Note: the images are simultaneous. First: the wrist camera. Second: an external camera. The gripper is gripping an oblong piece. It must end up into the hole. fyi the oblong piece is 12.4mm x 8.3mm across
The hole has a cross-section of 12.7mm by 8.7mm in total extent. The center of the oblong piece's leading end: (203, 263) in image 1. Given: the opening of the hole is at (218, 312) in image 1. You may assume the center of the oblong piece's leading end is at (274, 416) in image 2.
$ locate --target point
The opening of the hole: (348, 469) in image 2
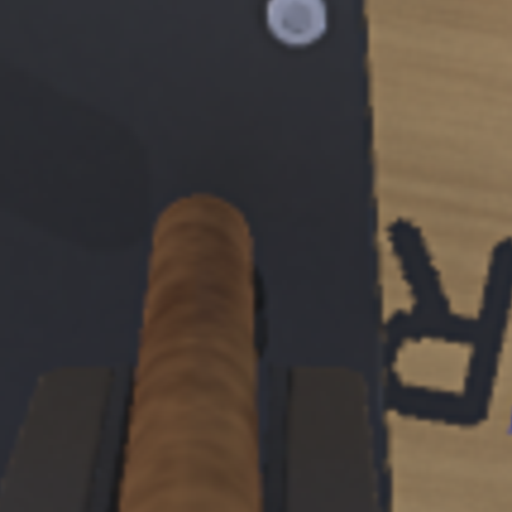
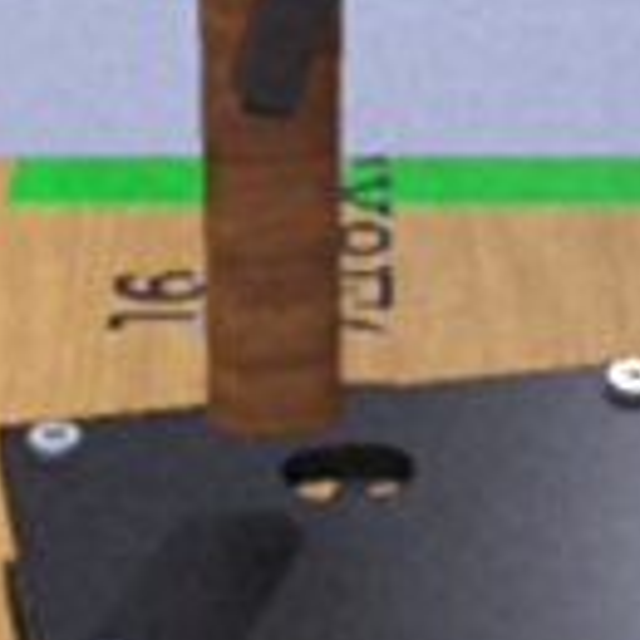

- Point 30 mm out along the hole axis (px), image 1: (187, 447)
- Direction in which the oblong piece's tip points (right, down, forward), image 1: [-0.08, -0.38, 0.92]
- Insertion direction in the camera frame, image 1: [0.00, -0.39, 0.92]
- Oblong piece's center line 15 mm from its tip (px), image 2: (273, 268)
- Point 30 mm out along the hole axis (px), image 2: (355, 183)
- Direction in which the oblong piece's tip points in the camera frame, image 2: [0.09, 0.88, 0.47]
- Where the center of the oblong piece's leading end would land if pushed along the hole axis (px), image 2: (274, 478)
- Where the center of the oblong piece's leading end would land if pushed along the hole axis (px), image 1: (209, 239)

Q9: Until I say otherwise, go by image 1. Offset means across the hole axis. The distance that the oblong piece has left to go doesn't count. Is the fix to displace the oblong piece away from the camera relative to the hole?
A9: Yes

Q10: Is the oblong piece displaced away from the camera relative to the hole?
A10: No

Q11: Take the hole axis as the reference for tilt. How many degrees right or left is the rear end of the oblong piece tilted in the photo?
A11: 4° right.
